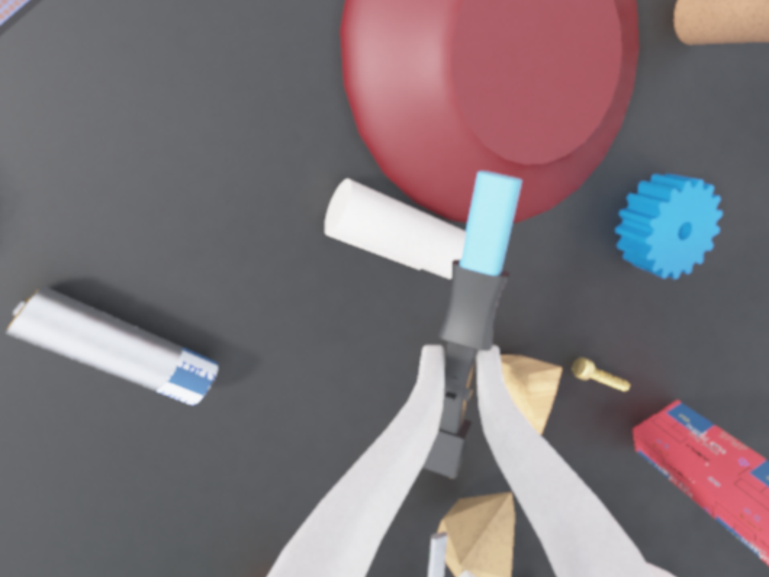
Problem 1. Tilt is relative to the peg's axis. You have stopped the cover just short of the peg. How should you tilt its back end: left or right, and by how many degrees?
Left, 6°

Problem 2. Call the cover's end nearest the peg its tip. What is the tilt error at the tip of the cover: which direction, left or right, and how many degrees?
Left, 6°

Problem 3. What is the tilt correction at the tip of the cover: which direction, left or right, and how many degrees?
Right, 6°

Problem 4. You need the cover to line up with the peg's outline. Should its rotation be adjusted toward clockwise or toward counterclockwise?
It should be adjusted toward counterclockwise.

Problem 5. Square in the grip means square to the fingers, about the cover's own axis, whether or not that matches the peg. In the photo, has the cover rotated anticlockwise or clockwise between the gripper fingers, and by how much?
It has rotated 15° clockwise between the fingers.

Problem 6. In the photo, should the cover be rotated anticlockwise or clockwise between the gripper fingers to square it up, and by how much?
It should be rotated 15° anticlockwise between the fingers.

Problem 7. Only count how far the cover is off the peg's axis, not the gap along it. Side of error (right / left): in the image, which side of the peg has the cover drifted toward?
Left

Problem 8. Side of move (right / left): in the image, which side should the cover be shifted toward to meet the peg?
Right

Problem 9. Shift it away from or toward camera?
Away

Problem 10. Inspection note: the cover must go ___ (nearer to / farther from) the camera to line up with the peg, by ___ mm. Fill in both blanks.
Farther from, 3.5 mm

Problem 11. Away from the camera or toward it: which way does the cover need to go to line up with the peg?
away
